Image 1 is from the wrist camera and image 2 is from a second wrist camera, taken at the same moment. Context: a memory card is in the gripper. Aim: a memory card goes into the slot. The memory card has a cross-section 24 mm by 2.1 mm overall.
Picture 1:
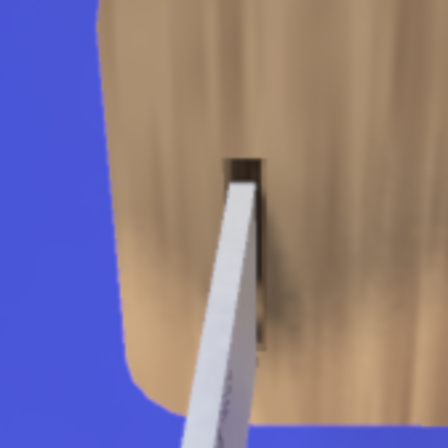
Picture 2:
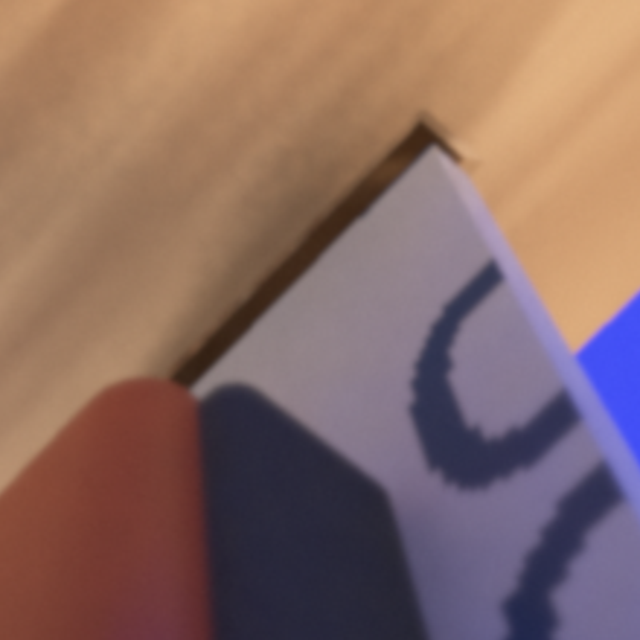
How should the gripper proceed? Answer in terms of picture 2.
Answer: It's lined up and straight, so push it straight in.
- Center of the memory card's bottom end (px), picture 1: [244, 277]
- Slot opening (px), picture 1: [246, 260]
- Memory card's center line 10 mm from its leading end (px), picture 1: [225, 399]
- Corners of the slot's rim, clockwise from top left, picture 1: [229, 162], [260, 163], [261, 348], [233, 348]
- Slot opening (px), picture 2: [251, 341]
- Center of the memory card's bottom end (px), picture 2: [254, 356]
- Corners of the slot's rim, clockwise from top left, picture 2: [423, 123], [467, 162], [92, 541], [47, 509]
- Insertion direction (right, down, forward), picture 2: [-0.08, -0.31, 0.95]
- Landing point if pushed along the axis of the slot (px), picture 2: [251, 338]
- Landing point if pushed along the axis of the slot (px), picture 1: [246, 261]
